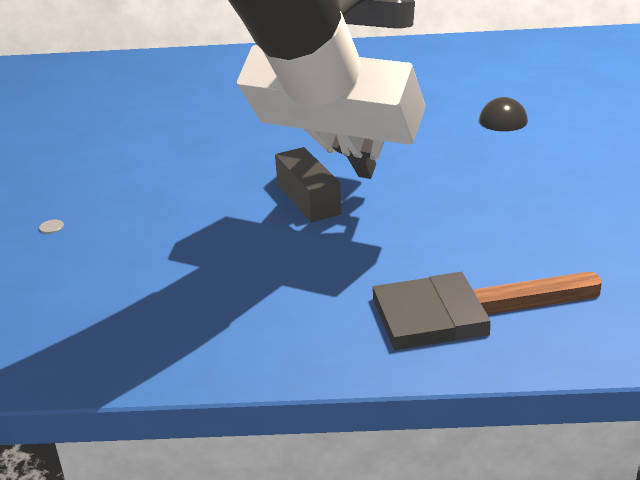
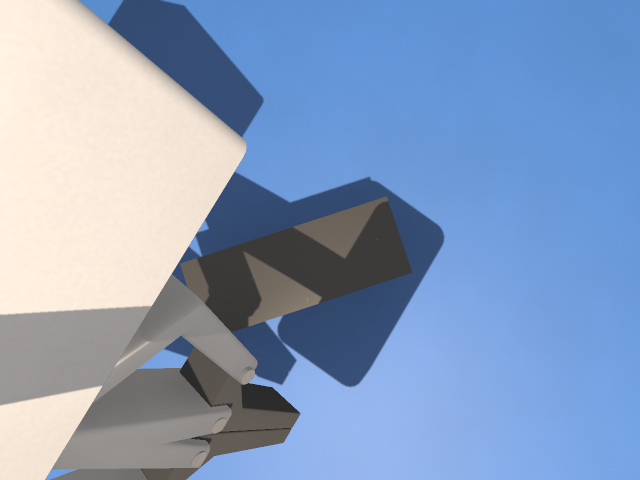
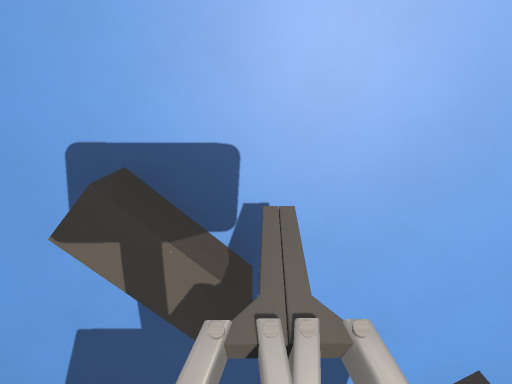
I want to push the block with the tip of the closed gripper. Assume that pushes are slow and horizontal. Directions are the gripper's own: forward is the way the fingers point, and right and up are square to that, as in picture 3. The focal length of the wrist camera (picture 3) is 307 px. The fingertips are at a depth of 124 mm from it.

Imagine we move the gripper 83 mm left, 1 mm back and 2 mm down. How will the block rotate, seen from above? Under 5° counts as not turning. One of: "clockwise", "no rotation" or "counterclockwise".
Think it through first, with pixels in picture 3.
The push goes from (277, 218) to (71, 224).
In picture 3, it goes mostly left.
The center of mass is at (164, 254). Projected to the push's height, it's at (157, 267).
The push's line passes above the center of mass.
Pushing left, above the center of mass, turns it counterclockwise.
Answer: counterclockwise

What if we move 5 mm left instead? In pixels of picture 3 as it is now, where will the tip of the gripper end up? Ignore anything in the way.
(264, 218)

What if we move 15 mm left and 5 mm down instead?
(239, 225)

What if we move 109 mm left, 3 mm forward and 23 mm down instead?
(39, 244)

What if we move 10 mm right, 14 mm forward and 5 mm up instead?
(298, 184)
